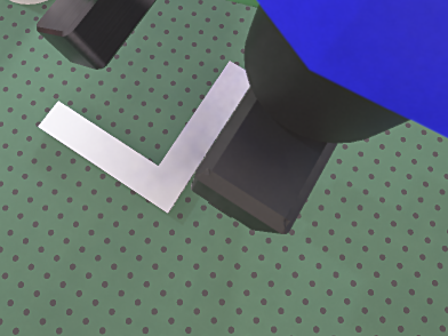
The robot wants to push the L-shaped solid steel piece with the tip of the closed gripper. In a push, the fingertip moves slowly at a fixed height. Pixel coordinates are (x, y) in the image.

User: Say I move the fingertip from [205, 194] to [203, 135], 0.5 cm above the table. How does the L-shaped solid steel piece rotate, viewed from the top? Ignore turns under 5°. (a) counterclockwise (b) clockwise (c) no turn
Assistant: a
